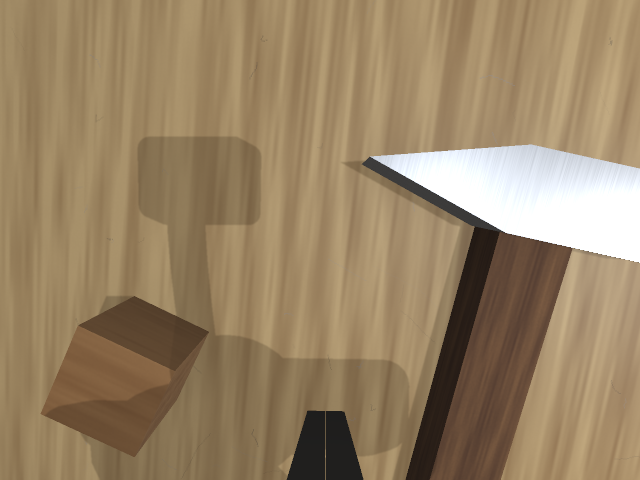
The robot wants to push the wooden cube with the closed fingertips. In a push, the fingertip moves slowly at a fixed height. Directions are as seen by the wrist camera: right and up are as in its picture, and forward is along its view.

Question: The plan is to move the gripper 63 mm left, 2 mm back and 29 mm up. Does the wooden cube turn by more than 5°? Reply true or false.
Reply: true

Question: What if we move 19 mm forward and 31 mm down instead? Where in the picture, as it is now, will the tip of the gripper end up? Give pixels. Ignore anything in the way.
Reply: [325, 466]

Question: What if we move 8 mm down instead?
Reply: [325, 440]

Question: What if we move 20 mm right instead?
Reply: [378, 418]

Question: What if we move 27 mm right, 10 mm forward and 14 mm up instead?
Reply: [391, 371]

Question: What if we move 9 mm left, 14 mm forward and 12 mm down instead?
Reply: [304, 429]

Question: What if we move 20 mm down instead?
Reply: [325, 470]
